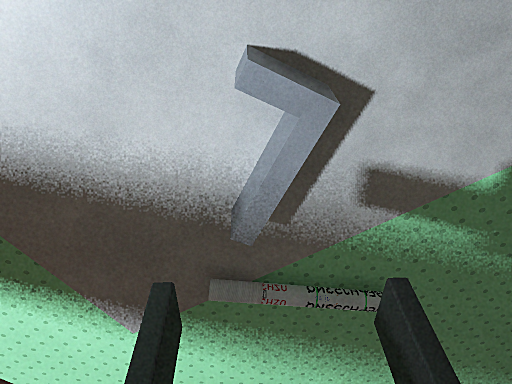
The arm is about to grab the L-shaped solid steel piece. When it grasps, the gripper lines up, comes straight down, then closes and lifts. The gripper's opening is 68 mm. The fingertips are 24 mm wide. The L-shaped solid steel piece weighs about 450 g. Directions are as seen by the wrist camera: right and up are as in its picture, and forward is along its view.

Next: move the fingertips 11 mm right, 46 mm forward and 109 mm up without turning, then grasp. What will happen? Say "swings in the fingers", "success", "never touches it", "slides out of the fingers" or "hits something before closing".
slides out of the fingers

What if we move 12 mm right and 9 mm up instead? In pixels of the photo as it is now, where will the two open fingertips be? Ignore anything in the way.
(213, 277) and (412, 273)

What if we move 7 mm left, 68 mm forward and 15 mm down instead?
(194, 291) and (321, 288)

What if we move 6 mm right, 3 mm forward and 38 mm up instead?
(198, 192) and (393, 190)

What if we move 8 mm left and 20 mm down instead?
(155, 363) and (355, 358)

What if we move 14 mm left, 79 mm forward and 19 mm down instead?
(184, 294) and (305, 291)
